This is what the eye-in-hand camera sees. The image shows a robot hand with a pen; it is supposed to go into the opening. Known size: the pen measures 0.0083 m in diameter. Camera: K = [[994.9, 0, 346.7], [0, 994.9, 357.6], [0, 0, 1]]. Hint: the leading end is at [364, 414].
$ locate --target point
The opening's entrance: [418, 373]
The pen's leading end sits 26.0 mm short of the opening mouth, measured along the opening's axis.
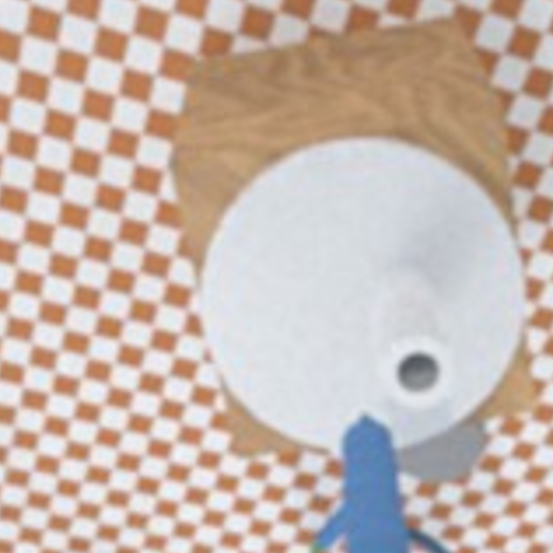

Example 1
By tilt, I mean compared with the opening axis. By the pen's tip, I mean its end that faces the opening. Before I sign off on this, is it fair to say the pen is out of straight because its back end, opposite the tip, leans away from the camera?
No

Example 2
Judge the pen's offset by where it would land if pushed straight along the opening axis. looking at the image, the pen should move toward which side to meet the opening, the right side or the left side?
the right side

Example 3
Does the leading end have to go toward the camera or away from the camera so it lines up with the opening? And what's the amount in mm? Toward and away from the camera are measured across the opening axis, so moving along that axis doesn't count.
6 mm away

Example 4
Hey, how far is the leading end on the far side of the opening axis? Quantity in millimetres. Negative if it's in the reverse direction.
-6

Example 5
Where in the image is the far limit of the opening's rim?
[421, 393]

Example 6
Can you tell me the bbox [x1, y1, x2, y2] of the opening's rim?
[396, 353, 440, 393]

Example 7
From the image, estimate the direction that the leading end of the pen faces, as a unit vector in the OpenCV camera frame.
[-0.02, -0.33, 0.95]

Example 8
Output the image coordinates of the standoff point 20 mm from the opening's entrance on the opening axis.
[429, 417]

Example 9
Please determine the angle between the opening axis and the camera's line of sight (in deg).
24

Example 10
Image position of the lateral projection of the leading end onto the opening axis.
[432, 433]

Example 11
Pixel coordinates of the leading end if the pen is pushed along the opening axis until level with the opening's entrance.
[359, 356]

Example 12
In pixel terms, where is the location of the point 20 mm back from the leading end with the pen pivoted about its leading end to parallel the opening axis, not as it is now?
[370, 471]
